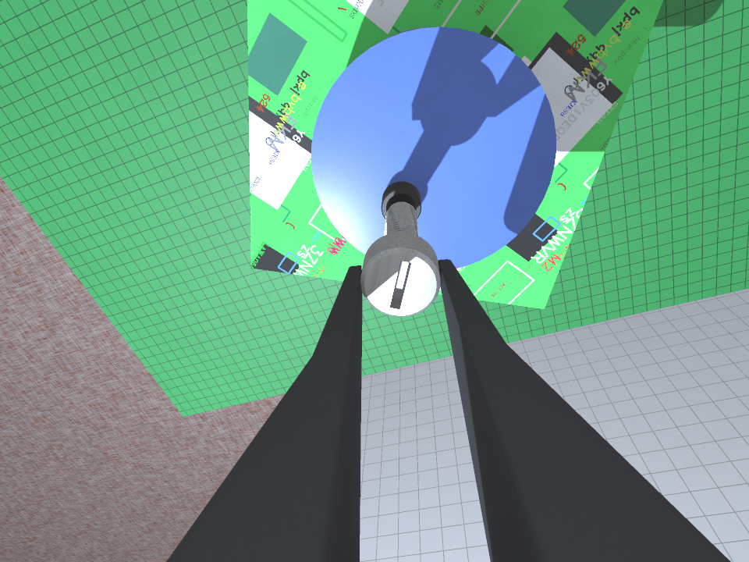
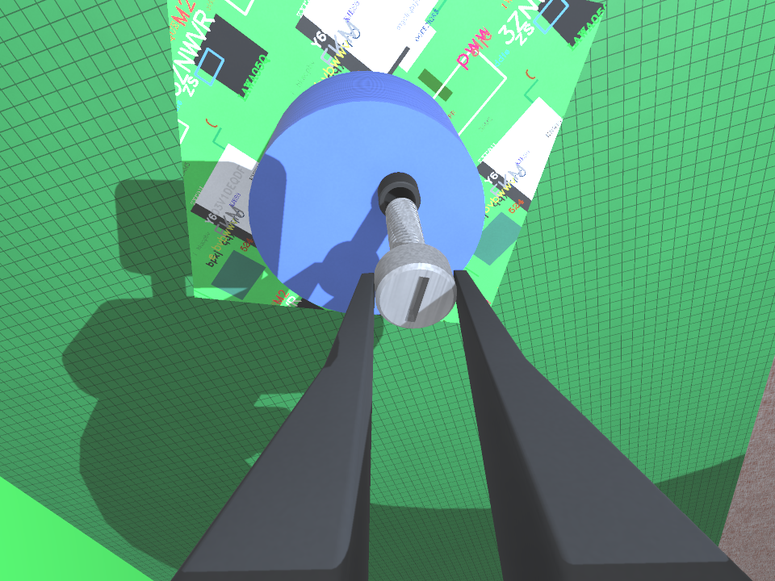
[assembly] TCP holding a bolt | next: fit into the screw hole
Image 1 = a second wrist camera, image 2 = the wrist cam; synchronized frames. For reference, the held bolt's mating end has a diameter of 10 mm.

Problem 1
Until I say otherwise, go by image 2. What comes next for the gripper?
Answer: It's lined up and straight, so guide it straight in.
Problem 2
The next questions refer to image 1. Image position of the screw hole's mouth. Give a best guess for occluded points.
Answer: (401, 208)
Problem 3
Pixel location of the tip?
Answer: (401, 215)
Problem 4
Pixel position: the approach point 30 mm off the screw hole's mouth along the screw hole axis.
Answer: (400, 246)
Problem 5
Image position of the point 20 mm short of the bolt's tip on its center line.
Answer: (400, 241)
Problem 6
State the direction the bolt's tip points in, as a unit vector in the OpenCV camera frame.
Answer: [0.06, -0.50, 0.87]
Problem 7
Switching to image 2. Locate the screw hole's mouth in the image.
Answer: (399, 202)
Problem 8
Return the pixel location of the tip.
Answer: (401, 211)
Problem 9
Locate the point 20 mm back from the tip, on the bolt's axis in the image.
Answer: (407, 244)
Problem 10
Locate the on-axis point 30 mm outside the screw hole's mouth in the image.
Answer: (408, 251)
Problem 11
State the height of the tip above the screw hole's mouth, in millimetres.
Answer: 7
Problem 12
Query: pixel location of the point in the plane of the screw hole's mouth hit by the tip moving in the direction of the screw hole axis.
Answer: (399, 202)
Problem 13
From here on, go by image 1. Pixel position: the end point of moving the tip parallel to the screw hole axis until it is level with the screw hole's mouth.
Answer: (401, 208)
